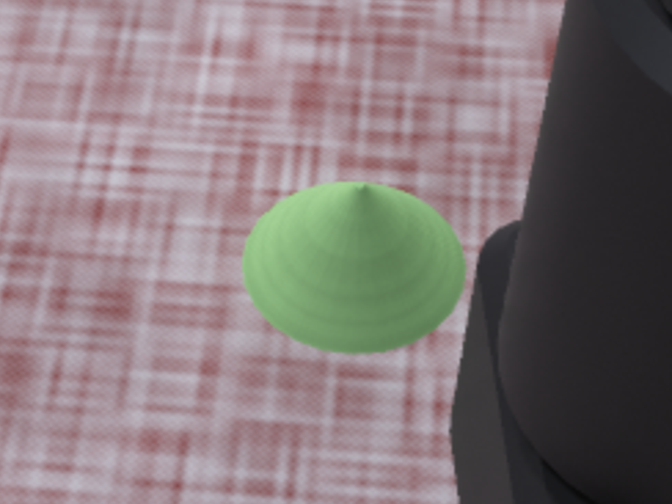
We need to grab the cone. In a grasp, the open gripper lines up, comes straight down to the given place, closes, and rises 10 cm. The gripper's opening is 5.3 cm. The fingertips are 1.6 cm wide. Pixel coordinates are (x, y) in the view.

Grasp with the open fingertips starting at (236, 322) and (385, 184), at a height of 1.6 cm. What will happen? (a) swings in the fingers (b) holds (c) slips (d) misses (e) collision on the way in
c
